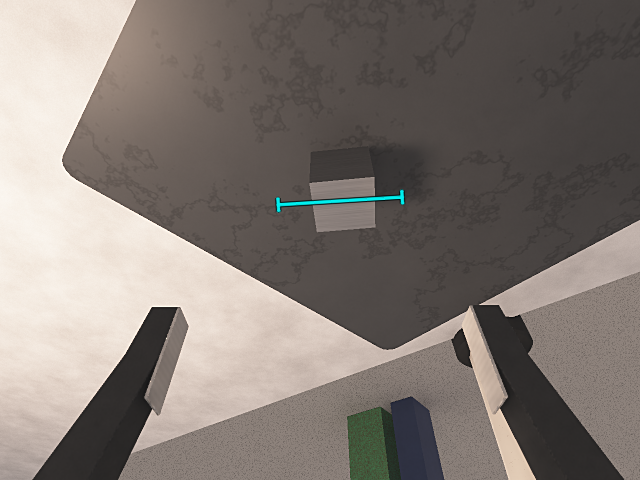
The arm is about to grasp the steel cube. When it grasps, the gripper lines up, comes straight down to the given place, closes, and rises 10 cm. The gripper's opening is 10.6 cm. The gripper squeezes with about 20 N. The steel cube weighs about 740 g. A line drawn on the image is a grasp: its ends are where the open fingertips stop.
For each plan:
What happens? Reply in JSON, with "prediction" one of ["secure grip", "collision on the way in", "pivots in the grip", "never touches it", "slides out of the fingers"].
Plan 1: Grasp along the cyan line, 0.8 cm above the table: {"prediction": "secure grip"}
